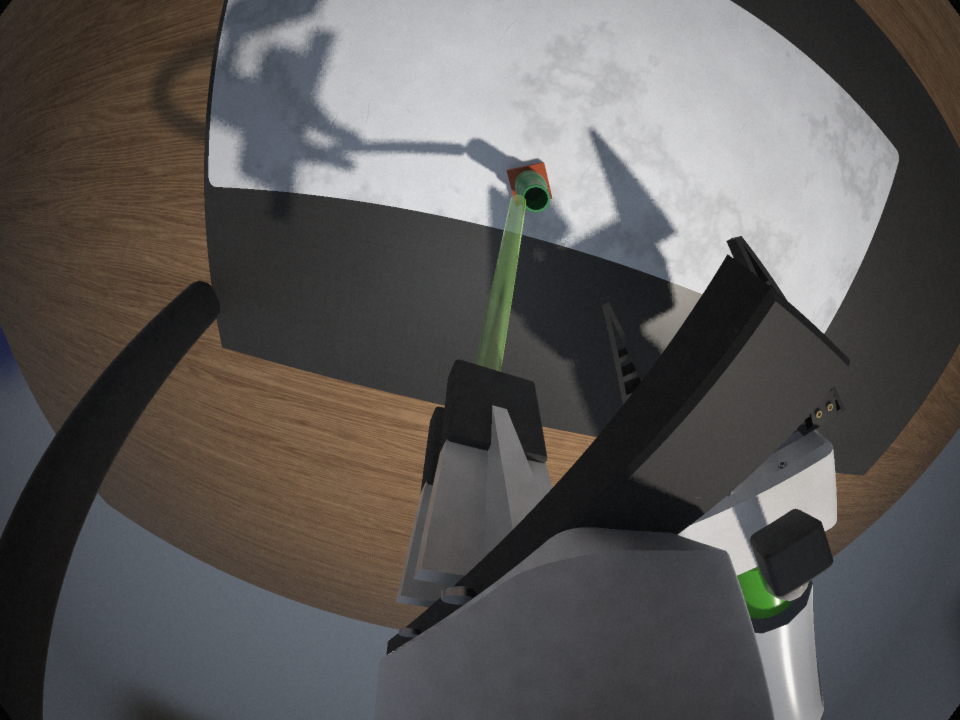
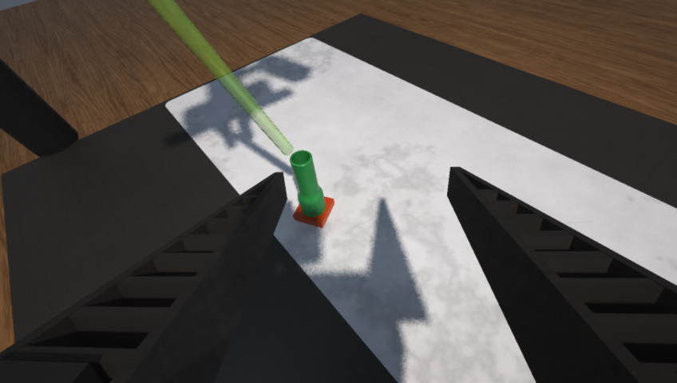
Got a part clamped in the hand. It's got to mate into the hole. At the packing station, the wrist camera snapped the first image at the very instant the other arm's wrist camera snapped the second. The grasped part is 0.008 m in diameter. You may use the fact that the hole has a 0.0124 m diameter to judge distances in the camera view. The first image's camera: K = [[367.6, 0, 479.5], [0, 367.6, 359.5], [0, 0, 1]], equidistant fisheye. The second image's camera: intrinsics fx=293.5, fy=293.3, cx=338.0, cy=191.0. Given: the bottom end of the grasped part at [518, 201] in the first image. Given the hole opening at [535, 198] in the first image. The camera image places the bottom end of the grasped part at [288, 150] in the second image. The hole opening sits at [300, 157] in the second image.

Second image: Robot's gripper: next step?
Swing the part's back end 17.0° to the right and 6.2° away from the viewer, pivoting on its tip. Shift the part 6.6 mm to the right and 6.4 mm toward the viewer. Then guide it straight in.

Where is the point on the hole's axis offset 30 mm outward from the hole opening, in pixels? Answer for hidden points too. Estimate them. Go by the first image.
[540, 210]

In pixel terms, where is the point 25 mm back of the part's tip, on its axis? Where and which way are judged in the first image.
[513, 226]

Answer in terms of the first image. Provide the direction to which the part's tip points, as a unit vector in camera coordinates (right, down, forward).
[0.16, -0.78, 0.60]

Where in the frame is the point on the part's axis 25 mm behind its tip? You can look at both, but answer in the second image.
[268, 126]

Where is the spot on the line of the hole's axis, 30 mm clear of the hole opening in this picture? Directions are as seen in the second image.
[291, 120]

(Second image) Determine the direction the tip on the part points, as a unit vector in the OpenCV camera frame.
[0.33, 0.44, 0.83]

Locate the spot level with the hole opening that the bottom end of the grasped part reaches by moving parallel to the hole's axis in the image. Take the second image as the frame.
[289, 153]

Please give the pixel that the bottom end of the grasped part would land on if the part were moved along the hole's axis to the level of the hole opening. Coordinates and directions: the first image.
[518, 200]
